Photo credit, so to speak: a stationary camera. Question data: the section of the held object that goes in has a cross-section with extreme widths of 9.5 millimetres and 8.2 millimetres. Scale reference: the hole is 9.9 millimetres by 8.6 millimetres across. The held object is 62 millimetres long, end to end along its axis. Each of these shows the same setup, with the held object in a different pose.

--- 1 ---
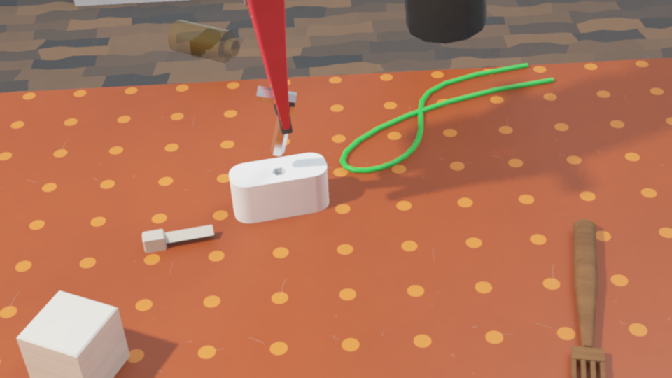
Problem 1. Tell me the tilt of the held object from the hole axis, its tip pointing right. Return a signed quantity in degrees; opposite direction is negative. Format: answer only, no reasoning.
-10.3
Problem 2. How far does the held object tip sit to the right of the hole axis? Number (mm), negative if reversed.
0
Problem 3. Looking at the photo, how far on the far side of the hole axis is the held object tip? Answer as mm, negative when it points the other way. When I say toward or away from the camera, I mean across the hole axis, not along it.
+2
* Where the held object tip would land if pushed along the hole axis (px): [279, 169]

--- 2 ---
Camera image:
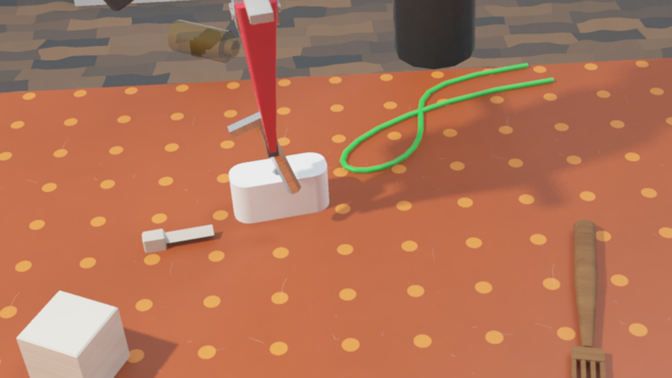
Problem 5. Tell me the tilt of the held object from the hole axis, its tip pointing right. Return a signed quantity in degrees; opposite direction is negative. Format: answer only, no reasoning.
+19.4
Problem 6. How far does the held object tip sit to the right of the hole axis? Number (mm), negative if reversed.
+9
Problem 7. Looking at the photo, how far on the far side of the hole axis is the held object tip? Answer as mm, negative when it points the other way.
-27
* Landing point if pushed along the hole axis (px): [295, 194]

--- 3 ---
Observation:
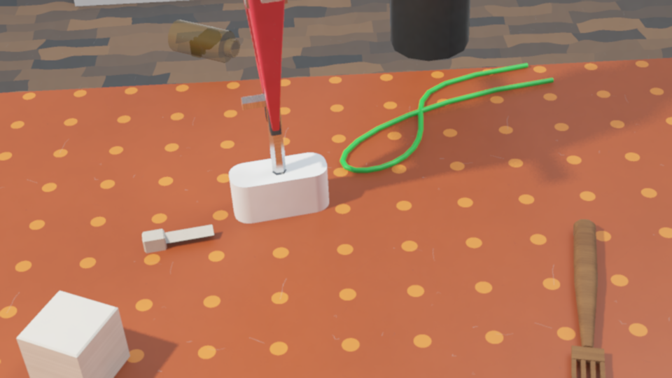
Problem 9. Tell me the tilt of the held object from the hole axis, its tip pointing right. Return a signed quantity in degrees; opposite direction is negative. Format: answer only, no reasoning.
0.0
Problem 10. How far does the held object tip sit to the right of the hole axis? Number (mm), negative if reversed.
0
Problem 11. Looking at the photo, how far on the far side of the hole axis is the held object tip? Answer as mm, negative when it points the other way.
0
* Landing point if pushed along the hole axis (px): [279, 170]

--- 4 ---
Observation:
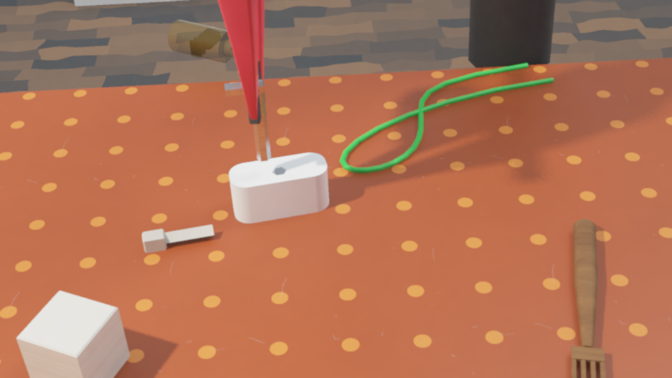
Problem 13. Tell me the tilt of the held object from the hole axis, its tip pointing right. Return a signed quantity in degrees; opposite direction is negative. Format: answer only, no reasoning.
0.0
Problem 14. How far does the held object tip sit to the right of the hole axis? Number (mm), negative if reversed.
-10
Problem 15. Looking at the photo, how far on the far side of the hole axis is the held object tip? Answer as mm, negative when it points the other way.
-1
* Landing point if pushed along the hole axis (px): [265, 173]
